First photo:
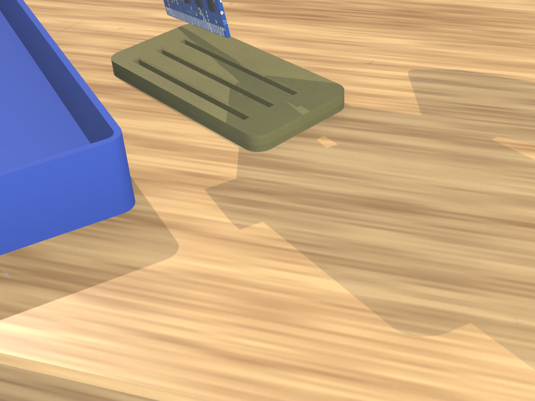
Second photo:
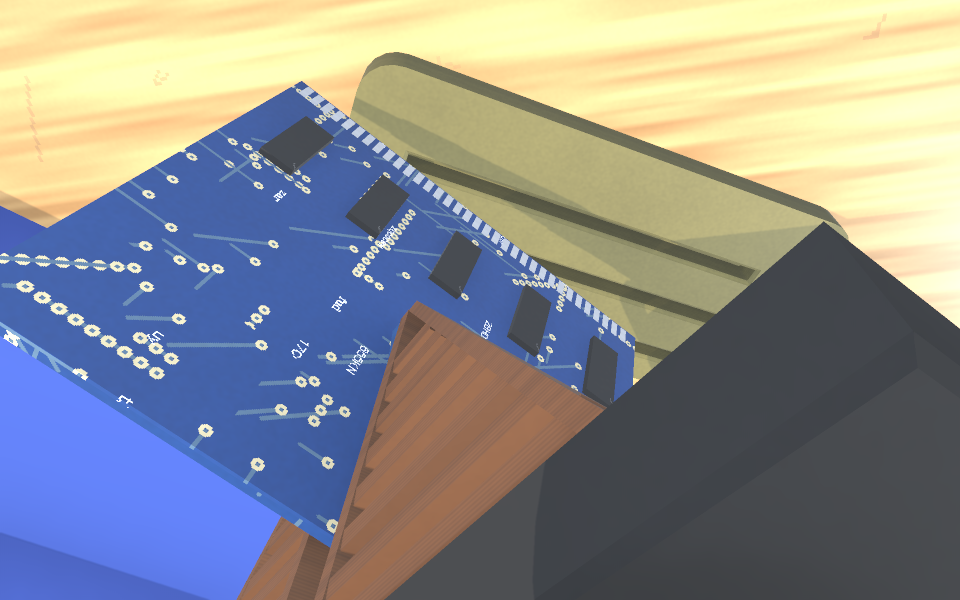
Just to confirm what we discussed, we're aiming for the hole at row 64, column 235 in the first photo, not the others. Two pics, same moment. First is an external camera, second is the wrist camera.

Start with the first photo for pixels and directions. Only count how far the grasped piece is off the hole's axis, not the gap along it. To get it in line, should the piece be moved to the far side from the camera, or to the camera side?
To the camera side, 17.7 mm.
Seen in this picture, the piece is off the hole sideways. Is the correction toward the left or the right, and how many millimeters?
Toward the right, 14.2 mm
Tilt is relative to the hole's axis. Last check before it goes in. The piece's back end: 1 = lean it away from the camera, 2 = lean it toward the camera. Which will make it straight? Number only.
2
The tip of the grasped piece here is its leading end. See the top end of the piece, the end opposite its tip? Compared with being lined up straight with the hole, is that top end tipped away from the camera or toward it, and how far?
Away from the camera, 11 degrees.
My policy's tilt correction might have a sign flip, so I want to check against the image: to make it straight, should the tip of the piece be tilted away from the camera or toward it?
The tip should be tilted away from the camera.
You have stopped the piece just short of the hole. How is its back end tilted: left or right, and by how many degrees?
Left, 8°
